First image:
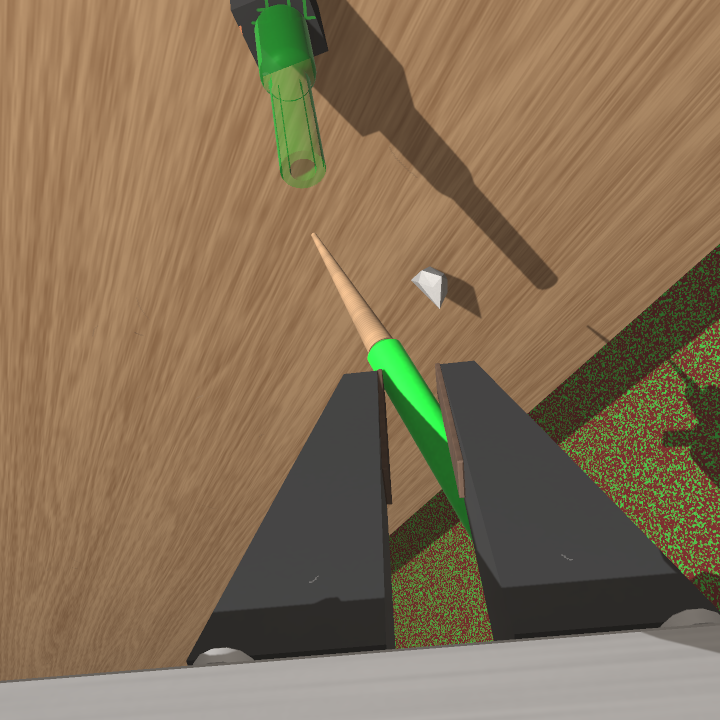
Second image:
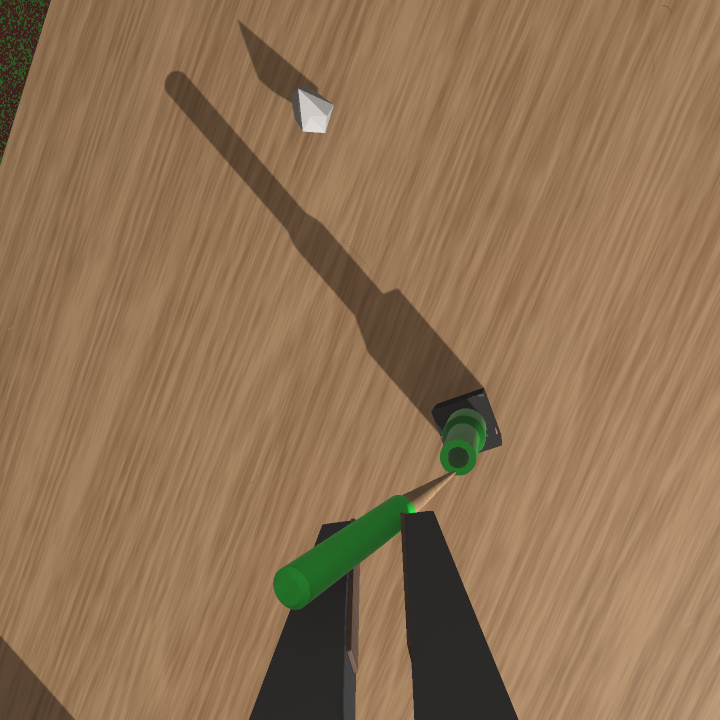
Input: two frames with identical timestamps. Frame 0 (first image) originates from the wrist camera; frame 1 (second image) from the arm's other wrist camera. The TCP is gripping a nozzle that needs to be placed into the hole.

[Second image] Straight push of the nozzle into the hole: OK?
Not yet. Tilt the nozzle's tail end 16° right and 3° toward the top of the picture, pivoting on its tip. Then guide it straight in.
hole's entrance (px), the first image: [303, 169]
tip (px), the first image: [313, 234]
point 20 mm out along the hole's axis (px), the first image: [312, 232]
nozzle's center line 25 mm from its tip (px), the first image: [364, 318]
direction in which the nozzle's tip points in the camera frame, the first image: [-0.41, -0.73, 0.55]
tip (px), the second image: [453, 472]
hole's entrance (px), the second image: [458, 457]
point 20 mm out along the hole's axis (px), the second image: [453, 472]
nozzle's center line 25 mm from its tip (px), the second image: [415, 499]
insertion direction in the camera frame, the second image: [0.20, -0.04, 0.98]
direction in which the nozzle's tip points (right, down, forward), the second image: [0.46, -0.08, 0.89]
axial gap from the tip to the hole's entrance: 20.6 mm
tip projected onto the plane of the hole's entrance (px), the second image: [457, 457]
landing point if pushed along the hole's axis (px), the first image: [303, 169]
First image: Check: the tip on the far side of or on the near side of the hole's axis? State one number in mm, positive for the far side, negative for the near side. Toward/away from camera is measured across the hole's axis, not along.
0.0
